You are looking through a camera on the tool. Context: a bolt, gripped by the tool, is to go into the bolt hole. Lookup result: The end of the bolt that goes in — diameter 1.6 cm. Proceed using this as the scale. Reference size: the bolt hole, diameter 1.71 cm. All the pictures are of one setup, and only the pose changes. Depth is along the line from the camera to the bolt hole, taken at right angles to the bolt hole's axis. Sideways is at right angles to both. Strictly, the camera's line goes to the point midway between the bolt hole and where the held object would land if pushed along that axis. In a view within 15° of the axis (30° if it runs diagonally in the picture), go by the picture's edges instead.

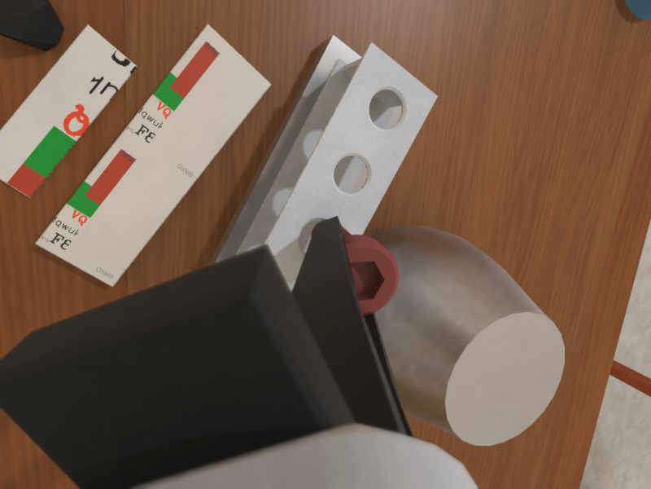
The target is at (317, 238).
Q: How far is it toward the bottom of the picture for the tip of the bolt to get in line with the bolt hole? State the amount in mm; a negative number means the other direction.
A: 1.5
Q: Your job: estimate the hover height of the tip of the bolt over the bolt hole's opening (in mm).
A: 1.4

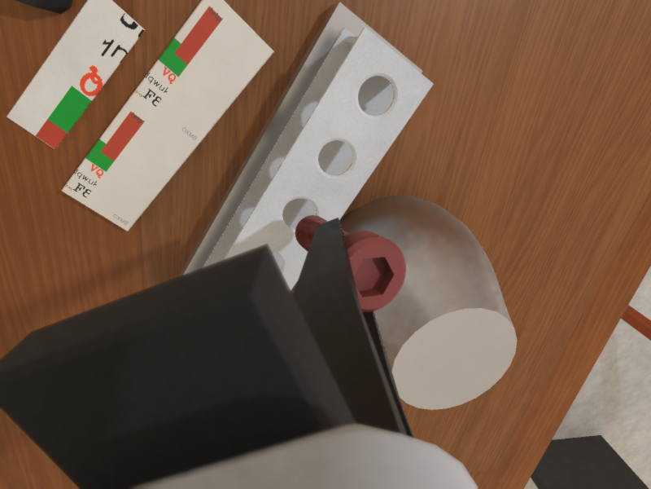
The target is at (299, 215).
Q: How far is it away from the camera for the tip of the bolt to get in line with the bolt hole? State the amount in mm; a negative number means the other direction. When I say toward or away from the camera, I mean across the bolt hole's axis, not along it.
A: 0.1
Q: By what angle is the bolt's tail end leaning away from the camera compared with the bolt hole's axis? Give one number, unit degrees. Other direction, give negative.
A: -9
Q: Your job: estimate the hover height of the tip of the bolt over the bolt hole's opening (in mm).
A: 21.5

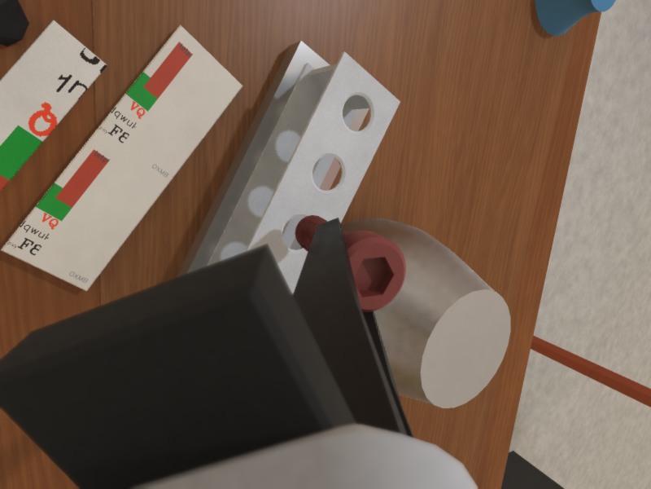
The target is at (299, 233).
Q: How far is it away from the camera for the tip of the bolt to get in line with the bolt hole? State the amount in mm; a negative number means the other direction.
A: 3.8
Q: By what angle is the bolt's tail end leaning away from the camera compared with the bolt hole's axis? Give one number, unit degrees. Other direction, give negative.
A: -9
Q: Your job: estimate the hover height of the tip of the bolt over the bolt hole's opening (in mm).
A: 16.1

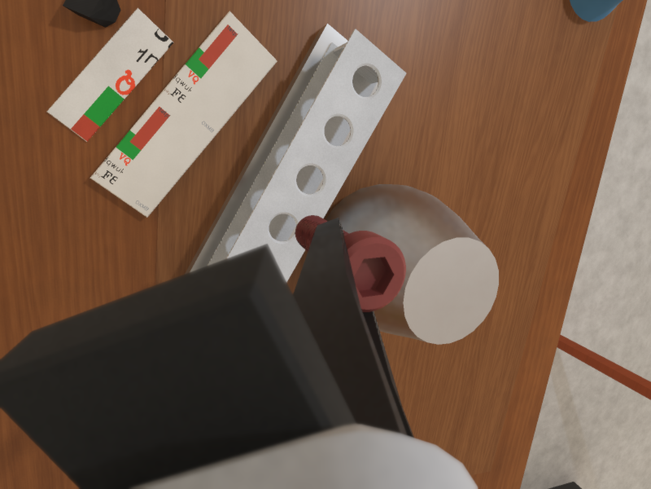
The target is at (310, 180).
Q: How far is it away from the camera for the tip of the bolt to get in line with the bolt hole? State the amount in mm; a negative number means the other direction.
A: 9.3
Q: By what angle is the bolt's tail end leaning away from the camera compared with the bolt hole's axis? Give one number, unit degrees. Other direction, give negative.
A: 0
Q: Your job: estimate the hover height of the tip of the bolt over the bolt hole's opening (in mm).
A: 61.2
